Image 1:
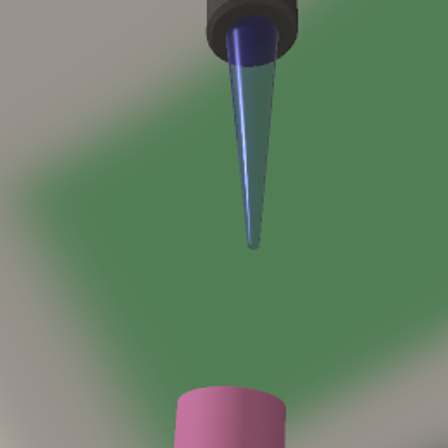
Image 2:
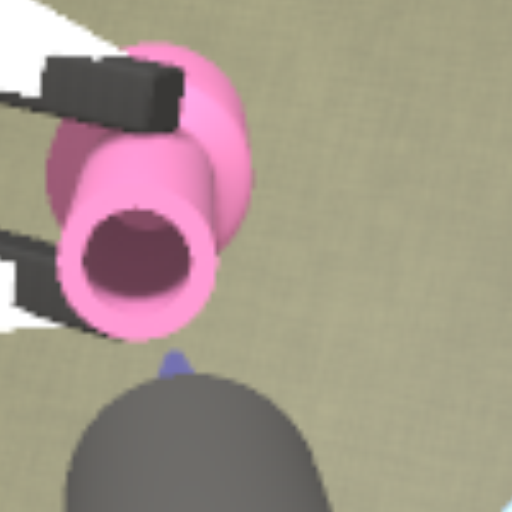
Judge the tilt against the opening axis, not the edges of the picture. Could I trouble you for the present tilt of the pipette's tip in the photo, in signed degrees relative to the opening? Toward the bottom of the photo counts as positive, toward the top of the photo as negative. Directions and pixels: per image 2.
+2°
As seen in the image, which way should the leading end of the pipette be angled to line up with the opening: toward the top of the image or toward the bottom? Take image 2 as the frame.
top
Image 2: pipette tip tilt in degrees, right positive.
-2
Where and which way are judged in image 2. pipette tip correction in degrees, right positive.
2
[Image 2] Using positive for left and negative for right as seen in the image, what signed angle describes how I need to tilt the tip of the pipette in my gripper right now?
-2°
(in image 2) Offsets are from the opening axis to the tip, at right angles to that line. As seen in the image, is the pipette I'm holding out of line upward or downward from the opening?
downward
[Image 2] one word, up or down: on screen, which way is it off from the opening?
down
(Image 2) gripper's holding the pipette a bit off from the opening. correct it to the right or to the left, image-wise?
to the left
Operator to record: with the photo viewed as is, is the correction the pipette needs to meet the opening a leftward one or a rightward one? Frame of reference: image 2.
Leftward
